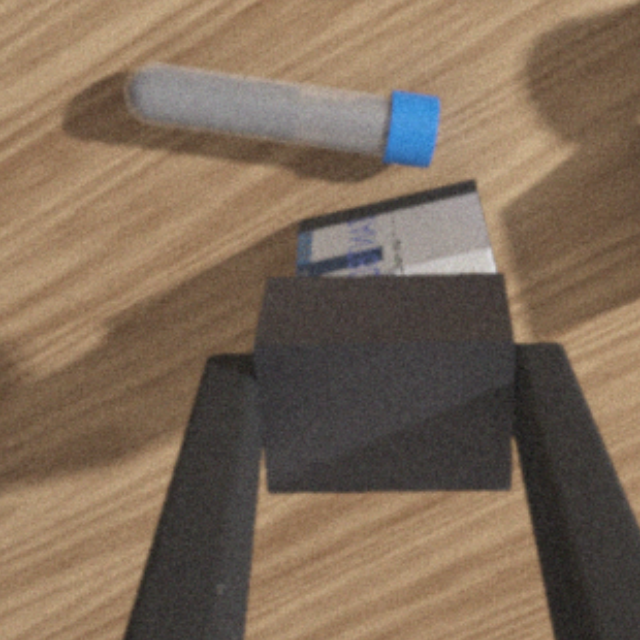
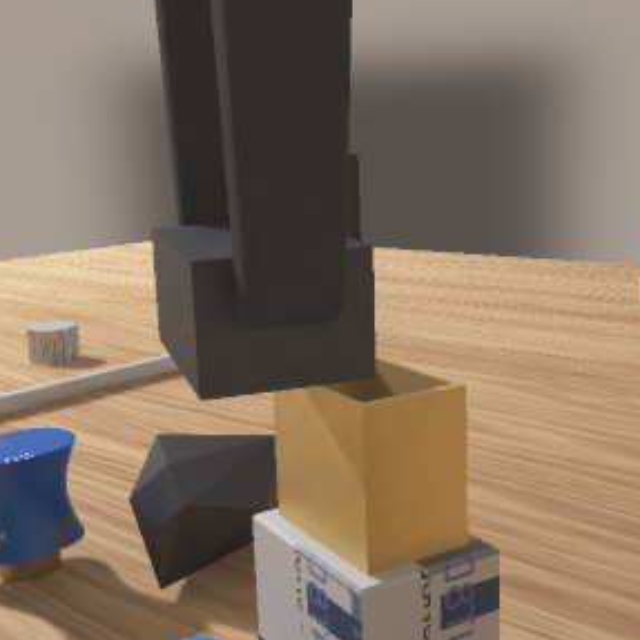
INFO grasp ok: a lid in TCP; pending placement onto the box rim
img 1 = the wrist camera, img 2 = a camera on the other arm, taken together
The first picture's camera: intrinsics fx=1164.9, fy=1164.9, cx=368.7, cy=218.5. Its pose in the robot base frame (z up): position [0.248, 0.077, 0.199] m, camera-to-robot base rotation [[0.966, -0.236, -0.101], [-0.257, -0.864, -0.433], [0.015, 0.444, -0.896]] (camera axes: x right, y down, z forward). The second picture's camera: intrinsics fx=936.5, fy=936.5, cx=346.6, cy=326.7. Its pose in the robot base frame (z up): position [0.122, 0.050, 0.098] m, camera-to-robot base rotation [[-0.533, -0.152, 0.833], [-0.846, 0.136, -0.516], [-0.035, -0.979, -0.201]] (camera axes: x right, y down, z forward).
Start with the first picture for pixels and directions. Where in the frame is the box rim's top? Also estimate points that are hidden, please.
(416, 421)
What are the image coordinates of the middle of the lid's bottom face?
(387, 345)
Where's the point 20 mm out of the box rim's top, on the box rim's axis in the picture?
(424, 516)
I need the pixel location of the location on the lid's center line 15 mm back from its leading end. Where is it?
(386, 413)
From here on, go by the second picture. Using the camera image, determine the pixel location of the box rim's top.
(364, 376)
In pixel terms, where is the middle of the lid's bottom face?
(258, 358)
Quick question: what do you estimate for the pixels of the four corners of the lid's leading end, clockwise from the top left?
(159, 341), (303, 325), (376, 379), (199, 402)
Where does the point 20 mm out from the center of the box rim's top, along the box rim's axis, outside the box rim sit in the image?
(359, 237)
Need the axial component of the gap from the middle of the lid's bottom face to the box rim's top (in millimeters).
5.3 mm
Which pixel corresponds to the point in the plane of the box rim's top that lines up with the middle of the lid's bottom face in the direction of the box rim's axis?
(260, 396)
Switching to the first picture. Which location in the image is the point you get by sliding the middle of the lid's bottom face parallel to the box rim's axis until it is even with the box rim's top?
(386, 324)
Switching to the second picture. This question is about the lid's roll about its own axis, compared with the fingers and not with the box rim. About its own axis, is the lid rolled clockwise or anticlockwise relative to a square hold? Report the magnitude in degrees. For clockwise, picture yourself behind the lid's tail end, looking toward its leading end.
0°
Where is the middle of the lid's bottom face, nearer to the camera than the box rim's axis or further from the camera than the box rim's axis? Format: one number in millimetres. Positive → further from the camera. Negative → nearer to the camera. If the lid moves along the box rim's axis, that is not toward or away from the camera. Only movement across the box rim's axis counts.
-8.2
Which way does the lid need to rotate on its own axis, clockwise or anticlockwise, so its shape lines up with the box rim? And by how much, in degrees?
anticlockwise, 12°
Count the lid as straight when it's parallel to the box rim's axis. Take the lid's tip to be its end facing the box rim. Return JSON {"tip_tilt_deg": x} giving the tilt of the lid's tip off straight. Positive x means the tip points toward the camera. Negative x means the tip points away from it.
{"tip_tilt_deg": -2}
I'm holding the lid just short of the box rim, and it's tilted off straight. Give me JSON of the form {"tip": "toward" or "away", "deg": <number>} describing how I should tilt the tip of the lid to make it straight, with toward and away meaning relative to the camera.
{"tip": "toward", "deg": 2}
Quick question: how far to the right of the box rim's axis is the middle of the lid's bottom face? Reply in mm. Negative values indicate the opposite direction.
-14.4
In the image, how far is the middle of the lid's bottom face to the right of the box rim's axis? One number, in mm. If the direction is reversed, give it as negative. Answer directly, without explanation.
-14.4
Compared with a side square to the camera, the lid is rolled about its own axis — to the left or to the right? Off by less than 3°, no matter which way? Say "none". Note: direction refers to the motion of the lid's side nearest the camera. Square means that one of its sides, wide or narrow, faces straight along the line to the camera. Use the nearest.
right
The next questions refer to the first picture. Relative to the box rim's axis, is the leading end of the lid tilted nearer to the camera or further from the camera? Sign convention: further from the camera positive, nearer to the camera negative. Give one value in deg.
0
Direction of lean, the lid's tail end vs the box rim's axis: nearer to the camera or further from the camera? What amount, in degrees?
0°
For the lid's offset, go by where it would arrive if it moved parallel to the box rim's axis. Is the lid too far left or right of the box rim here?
left
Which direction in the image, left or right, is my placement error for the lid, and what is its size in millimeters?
Left, 3.1 mm
